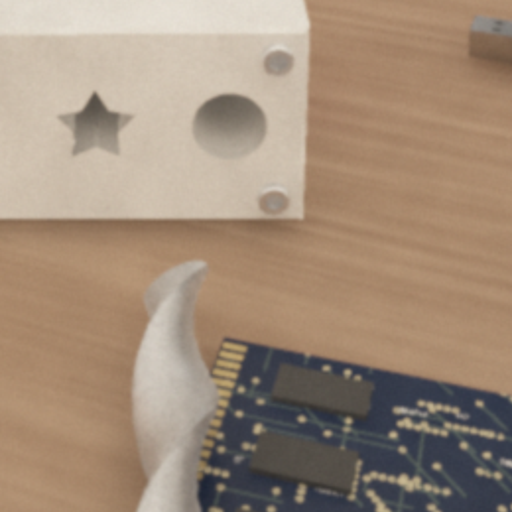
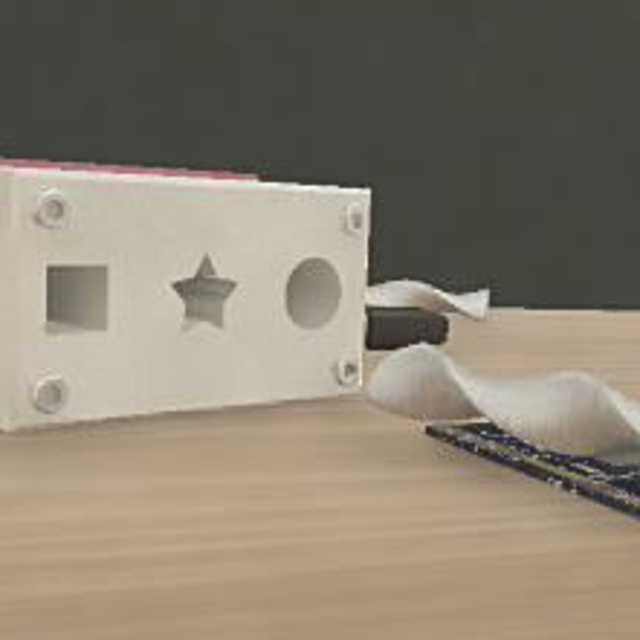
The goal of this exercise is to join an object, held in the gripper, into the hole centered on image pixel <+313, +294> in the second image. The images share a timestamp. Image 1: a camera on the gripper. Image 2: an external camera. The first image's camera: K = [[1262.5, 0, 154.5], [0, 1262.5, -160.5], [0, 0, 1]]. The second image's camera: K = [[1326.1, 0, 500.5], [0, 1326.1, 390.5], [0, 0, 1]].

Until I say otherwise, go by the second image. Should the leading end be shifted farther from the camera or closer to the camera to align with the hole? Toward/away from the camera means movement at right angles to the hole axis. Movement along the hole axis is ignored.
Farther
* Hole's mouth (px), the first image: (229, 127)
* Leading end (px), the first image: (175, 284)
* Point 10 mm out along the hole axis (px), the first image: (232, 158)
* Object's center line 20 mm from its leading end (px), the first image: (175, 375)
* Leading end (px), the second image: (388, 375)
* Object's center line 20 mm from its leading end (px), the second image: (479, 393)
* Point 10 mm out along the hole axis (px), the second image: (351, 300)
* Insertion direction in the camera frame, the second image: [-0.75, -0.15, 0.65]
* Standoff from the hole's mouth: 30 mm
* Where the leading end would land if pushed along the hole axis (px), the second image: (268, 350)
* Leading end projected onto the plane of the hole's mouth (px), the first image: (174, 175)
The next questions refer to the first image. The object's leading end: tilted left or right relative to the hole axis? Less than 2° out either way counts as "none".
none
